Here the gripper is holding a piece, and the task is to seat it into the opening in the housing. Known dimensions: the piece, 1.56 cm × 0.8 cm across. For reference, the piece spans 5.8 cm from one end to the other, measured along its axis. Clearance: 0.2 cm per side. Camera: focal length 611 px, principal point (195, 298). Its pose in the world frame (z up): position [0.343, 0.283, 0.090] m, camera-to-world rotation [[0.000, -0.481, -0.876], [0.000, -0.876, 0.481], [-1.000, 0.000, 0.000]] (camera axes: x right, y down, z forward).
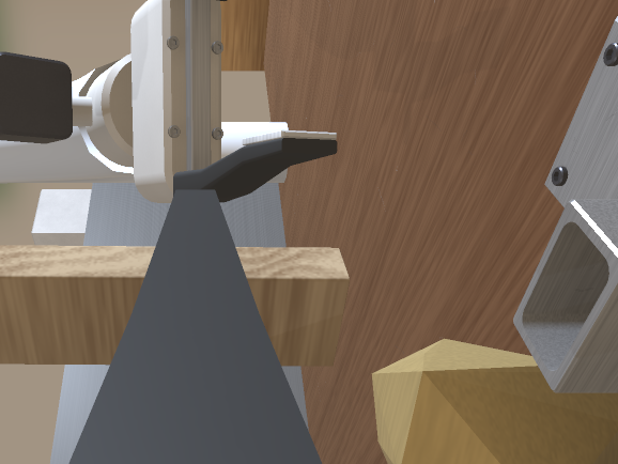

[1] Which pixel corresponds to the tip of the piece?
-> (335, 308)
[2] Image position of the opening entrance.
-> (560, 298)
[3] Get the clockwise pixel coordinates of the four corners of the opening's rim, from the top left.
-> (569, 214), (614, 269), (552, 378), (518, 320)
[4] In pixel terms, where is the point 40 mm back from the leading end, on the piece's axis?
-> (53, 306)
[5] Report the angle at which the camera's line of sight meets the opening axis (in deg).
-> 59°
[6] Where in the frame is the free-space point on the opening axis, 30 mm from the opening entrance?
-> (343, 298)
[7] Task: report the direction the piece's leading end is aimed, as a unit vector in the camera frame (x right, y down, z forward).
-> [1.00, 0.01, 0.01]
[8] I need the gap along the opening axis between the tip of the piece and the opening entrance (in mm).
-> 30.6 mm
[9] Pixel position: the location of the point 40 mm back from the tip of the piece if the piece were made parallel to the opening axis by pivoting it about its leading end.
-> (53, 308)
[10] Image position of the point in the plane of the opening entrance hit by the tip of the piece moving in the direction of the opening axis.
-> (551, 308)
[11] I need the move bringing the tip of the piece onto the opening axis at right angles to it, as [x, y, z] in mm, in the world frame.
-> [2.6, 0.2, 0.0]
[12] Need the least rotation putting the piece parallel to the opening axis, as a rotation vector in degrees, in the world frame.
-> [0, -1, 0]
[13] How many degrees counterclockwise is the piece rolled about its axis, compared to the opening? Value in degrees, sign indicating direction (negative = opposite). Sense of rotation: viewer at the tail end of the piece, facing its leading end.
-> 4
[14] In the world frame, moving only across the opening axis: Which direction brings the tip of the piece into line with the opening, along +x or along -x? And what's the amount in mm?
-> +x, 2.6 mm
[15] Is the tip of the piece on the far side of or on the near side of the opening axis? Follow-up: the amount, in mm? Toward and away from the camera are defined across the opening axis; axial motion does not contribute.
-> Far side, 2.2 mm
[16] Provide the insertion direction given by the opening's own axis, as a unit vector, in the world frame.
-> [0.00, 0.00, -1.00]
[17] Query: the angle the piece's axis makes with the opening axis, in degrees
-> 1°
